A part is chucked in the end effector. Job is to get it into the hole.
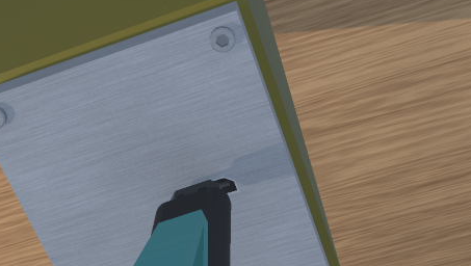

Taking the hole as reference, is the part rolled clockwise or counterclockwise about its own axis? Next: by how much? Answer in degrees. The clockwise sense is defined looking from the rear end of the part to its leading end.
counterclockwise, 2 degrees

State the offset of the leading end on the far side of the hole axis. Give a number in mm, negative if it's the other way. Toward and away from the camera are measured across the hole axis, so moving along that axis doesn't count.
-1

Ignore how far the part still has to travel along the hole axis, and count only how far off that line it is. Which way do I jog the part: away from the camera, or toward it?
away

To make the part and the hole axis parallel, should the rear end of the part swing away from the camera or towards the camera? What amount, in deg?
away, 2 degrees

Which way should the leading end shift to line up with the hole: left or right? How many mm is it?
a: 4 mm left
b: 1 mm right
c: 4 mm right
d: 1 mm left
c

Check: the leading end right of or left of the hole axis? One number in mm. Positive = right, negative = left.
-4

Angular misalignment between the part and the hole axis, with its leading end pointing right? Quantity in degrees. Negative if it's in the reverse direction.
+1

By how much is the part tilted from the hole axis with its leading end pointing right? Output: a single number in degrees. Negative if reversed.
+1
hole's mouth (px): (209, 190)
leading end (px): (195, 191)
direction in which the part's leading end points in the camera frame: [0.08, -0.35, 0.93]
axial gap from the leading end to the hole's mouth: 3 mm
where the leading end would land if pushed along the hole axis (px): (196, 186)
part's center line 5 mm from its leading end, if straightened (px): (194, 201)
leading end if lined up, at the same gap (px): (209, 196)
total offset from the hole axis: 4 mm
